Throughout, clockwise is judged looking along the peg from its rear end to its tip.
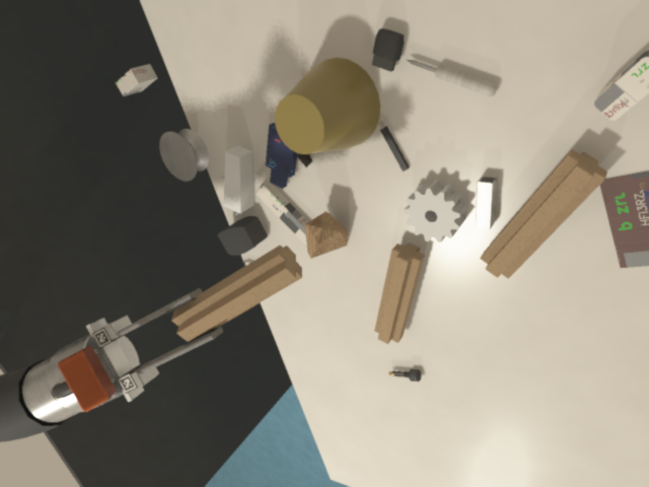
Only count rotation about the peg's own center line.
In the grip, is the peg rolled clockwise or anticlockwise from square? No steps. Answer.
clockwise
